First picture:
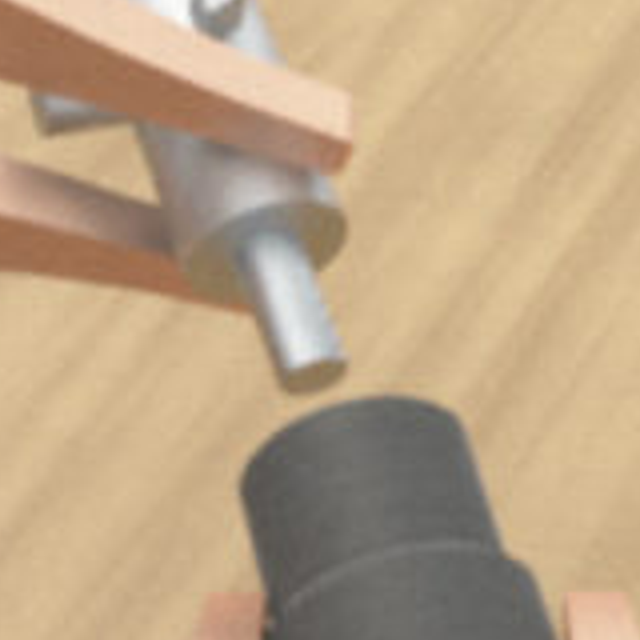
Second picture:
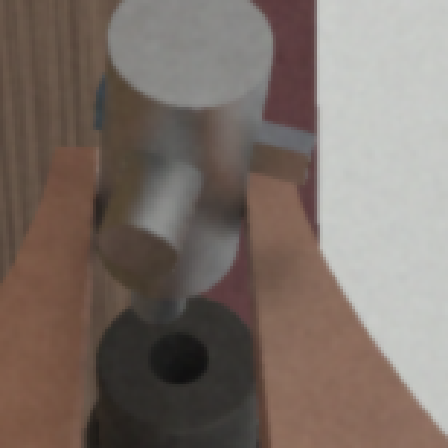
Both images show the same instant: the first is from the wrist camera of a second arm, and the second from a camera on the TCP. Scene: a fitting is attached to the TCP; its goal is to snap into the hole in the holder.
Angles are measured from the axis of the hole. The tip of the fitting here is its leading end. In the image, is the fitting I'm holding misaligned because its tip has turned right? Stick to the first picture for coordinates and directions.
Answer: Yes

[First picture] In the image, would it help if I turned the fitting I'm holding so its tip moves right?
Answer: No

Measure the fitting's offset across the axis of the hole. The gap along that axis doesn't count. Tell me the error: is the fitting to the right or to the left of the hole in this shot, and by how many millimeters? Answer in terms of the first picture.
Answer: To the left, 1.0 millimeters

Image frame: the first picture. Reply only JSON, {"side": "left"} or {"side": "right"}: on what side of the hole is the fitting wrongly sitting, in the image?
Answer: {"side": "left"}

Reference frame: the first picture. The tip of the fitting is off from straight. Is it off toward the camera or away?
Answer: away

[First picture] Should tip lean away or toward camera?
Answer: toward

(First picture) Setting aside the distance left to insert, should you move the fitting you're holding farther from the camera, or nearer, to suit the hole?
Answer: Nearer

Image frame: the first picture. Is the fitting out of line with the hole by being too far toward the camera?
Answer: No
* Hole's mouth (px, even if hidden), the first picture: [352, 463]
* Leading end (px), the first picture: [314, 377]
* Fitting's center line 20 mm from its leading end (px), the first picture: [239, 179]
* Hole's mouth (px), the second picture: [178, 358]
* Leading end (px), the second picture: [157, 300]
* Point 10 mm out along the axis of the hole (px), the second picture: [179, 300]
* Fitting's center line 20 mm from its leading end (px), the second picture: [171, 191]
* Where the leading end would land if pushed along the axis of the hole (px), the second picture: [158, 357]
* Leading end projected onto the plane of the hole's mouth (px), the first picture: [343, 480]

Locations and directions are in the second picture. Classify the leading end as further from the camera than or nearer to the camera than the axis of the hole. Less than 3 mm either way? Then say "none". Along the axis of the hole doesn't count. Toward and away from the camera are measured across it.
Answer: none
